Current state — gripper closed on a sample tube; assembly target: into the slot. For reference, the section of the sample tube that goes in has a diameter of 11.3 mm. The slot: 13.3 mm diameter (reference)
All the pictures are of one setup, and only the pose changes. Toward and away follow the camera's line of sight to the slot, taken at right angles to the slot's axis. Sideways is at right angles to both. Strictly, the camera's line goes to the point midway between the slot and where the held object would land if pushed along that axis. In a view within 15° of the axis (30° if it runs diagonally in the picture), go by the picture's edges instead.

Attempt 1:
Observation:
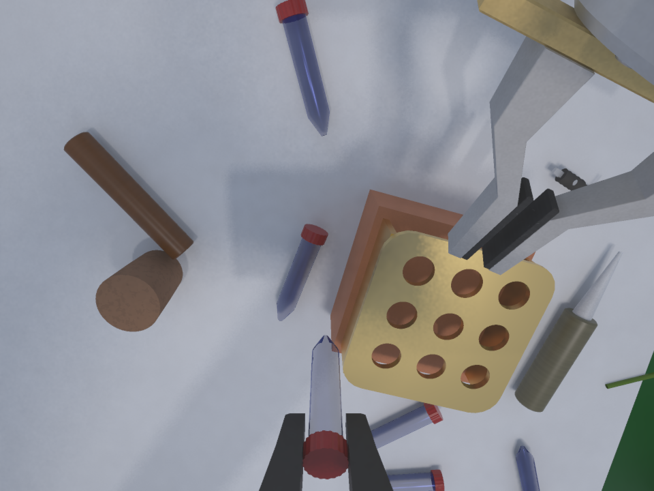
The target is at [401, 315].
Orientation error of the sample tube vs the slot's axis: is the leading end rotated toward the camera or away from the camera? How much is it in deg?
5.5° toward
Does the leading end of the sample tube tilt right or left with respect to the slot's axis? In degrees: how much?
1.4° right
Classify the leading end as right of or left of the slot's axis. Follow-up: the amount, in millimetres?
34.2 mm left
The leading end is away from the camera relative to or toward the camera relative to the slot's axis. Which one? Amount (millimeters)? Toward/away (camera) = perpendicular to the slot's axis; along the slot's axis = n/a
4.4 mm away
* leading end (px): [325, 337]
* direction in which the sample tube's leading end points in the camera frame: [0.01, -0.43, 0.91]

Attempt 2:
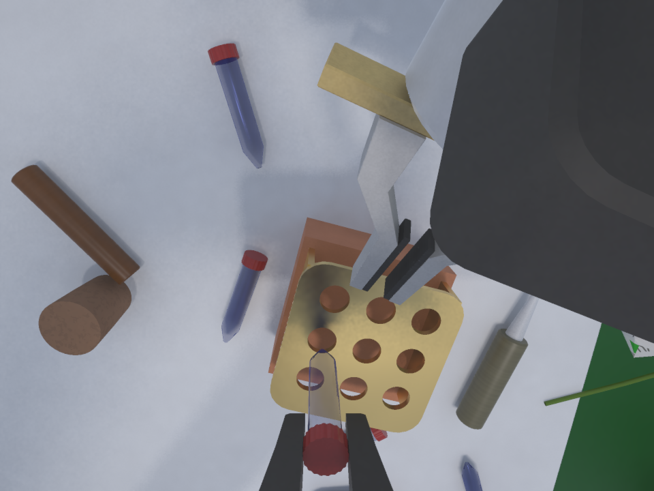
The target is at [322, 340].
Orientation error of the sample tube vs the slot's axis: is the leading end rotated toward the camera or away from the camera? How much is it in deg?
2.4° away
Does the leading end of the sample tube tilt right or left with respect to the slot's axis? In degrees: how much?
0.7° left
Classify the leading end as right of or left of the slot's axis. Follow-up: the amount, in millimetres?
0.0 mm
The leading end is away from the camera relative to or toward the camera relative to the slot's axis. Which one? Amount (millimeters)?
2.4 mm away
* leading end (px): [322, 351]
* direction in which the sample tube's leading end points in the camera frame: [-0.02, -0.27, 0.96]

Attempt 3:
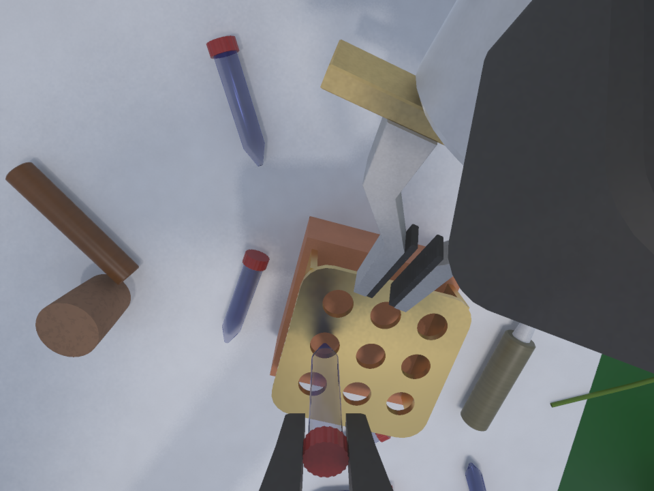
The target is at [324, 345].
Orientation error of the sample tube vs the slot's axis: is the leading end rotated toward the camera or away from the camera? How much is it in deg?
0.0°
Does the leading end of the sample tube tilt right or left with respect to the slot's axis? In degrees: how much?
0.0°
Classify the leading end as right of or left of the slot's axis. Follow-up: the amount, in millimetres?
0.0 mm
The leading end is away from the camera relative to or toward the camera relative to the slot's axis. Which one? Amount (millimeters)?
0.0 mm
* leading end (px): [324, 345]
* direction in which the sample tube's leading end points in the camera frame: [0.00, -0.33, 0.94]

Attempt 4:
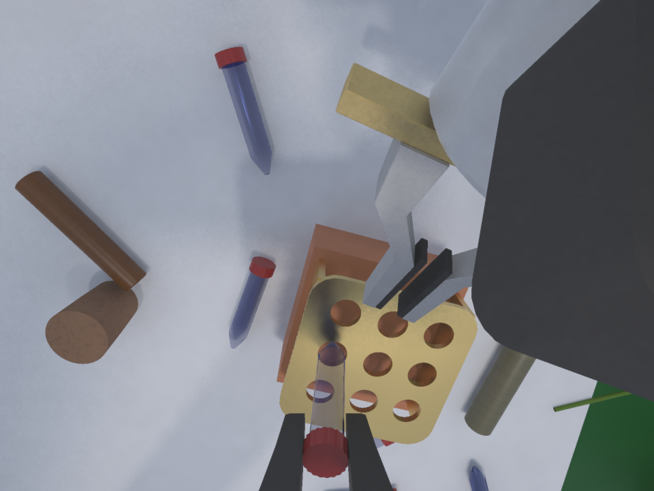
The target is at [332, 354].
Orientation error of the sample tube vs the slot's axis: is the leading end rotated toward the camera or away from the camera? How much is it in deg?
0.9° toward
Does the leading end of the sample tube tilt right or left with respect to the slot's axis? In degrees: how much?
3.4° right
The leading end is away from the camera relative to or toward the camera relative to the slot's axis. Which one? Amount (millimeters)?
5.7 mm toward
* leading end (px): [332, 344]
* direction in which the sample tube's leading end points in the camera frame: [0.06, -0.35, 0.93]

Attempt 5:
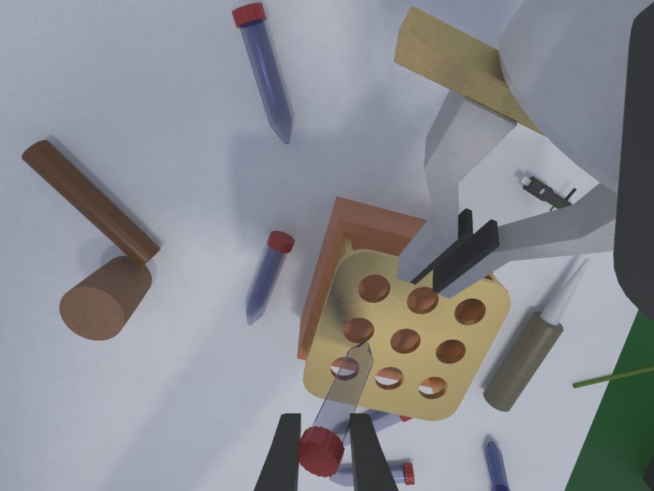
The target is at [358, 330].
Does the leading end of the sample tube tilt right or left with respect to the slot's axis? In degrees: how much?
19.8° right
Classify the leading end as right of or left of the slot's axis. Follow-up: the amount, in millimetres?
2.2 mm right
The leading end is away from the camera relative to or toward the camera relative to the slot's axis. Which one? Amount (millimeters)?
5.9 mm away
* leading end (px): [366, 344]
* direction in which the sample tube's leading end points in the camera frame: [0.34, -0.37, 0.86]

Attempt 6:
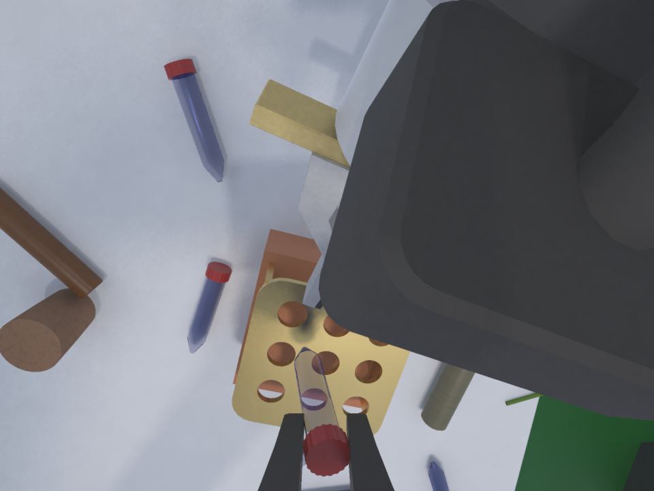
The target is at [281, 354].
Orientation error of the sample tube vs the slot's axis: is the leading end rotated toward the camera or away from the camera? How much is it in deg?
1.8° away
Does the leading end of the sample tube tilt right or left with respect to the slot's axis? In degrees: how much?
6.6° left
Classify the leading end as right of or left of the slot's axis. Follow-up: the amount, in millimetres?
10.4 mm right
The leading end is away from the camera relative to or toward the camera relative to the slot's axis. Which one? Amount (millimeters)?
7.7 mm toward
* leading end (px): [304, 349]
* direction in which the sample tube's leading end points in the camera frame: [-0.16, -0.30, 0.94]

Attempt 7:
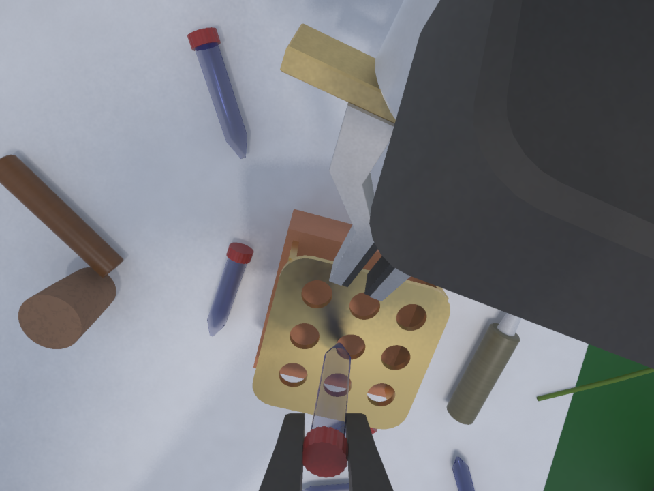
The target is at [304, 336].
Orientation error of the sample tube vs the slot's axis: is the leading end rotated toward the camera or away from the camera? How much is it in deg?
0.6° toward
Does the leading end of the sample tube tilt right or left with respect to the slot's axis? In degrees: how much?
6.6° right
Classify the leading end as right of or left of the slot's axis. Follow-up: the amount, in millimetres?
15.4 mm right
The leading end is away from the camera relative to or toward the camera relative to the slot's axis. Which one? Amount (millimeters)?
3.2 mm away
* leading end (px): [339, 345]
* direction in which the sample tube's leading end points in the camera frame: [0.11, -0.34, 0.93]

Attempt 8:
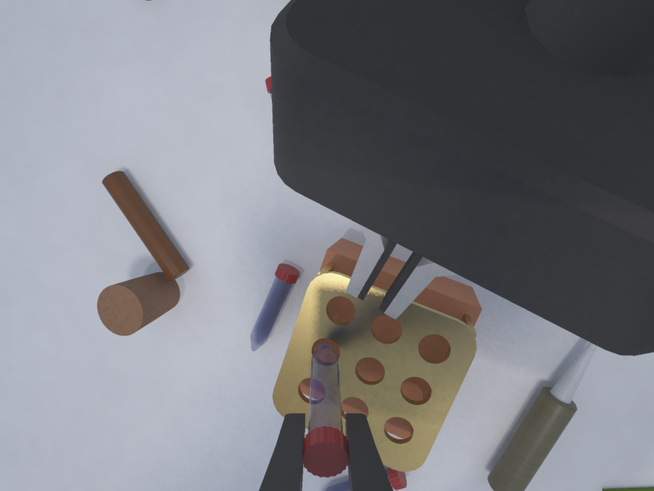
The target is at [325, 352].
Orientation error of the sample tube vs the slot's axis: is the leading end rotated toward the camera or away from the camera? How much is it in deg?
2.1° toward
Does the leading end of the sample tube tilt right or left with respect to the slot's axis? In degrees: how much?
16.3° left
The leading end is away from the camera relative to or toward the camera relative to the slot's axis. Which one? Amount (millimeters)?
4.5 mm toward
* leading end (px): [324, 345]
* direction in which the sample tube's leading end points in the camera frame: [0.00, -0.33, 0.94]
